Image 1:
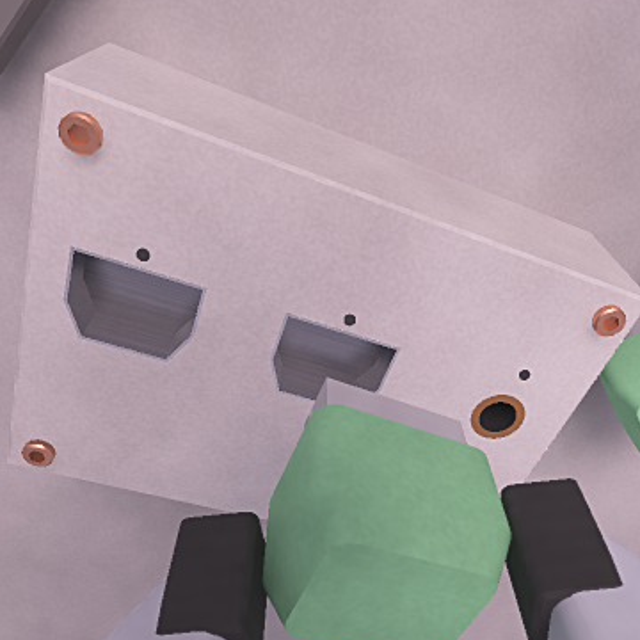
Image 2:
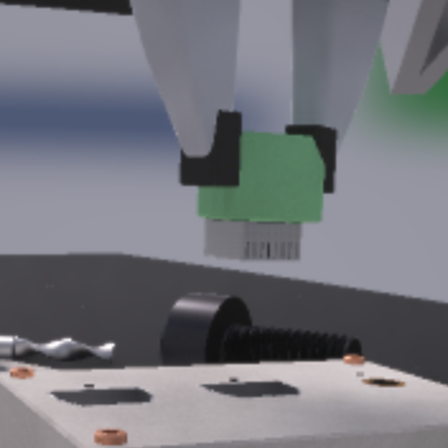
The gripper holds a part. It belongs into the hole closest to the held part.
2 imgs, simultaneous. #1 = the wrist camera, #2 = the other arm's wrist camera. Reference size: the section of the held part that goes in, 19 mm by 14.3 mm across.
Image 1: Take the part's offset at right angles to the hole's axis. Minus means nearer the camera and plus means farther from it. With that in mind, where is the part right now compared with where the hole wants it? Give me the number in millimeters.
-5.8 mm
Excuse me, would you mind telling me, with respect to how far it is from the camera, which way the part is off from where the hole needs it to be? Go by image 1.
Too near the camera
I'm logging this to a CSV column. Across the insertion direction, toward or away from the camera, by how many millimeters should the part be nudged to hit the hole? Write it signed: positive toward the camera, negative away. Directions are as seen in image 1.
-5.8
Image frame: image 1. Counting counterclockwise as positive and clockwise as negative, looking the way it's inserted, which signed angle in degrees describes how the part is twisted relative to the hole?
-3°
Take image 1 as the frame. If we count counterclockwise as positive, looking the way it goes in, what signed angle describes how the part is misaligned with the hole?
-3°
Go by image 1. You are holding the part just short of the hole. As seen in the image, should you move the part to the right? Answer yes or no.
No
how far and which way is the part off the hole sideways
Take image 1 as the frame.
6.0 mm right
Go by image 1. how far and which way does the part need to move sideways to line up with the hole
6.0 mm left
